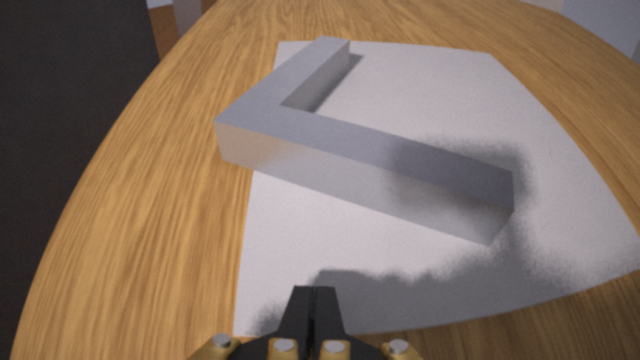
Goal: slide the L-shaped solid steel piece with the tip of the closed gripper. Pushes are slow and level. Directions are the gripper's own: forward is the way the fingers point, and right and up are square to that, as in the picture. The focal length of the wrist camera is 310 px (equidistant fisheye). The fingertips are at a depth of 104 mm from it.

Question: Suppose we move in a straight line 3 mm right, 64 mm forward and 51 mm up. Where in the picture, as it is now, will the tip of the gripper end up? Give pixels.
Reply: (325, 154)

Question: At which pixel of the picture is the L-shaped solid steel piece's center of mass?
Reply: (329, 118)

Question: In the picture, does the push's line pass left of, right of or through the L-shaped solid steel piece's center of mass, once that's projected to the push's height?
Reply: Through it

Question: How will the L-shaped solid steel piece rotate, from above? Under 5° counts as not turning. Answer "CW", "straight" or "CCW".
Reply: straight
